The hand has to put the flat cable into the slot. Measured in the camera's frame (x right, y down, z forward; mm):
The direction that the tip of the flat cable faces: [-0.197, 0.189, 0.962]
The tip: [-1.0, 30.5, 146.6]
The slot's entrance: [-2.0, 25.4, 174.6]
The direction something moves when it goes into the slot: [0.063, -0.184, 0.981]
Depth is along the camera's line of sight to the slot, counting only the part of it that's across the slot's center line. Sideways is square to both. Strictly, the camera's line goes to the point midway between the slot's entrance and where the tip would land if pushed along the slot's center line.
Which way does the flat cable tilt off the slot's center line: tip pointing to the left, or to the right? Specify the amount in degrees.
10.4° left
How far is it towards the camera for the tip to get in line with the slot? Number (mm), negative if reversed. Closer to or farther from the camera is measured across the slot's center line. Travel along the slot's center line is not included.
-0.7
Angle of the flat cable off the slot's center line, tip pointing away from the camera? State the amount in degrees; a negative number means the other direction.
24.3
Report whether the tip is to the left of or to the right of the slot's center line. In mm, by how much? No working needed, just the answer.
2.7 mm right
